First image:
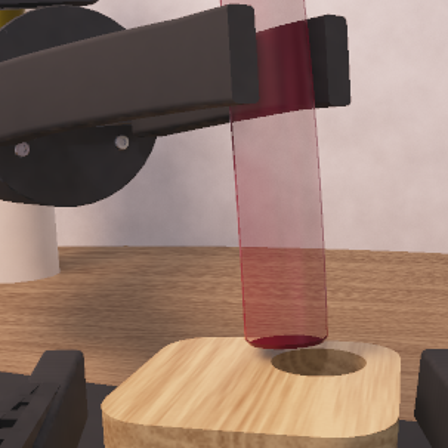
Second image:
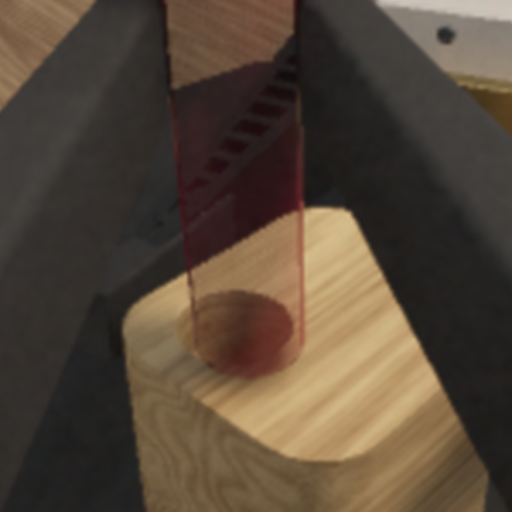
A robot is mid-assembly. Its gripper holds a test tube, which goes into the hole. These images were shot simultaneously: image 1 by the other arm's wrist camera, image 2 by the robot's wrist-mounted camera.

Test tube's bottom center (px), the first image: (286, 341)
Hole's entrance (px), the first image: (318, 361)
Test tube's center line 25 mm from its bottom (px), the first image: (279, 213)
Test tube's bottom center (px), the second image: (250, 342)
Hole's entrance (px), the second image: (234, 326)
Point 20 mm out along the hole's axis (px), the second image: (230, 227)
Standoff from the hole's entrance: 2.7 mm
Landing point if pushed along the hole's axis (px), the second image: (250, 355)
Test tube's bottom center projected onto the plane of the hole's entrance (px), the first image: (286, 355)
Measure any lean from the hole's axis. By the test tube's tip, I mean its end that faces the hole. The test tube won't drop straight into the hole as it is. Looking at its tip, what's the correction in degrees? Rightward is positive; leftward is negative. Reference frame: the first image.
-2°
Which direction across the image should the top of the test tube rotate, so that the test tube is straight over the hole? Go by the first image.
Right
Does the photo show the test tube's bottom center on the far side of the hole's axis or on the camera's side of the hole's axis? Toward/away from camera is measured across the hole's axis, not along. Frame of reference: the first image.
Far side
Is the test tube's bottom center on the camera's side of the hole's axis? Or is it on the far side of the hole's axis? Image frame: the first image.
Far side
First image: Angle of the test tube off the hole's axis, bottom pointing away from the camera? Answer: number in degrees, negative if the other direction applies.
-5
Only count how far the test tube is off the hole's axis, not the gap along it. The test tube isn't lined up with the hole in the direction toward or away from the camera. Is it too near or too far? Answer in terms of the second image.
Too near
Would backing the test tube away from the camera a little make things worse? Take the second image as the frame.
No
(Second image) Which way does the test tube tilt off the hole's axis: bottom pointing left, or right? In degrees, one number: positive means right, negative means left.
+1
